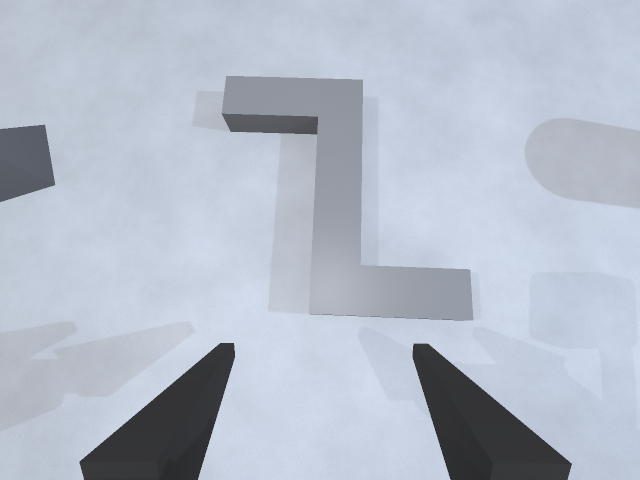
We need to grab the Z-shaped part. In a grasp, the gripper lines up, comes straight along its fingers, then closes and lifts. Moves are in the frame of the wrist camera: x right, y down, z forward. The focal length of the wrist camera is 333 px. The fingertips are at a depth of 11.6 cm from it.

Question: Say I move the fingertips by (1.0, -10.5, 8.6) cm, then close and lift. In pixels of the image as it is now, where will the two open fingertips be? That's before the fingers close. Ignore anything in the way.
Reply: (287, 129) and (390, 129)

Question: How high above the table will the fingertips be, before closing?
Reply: 3.0 cm

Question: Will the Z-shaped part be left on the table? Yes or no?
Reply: Yes
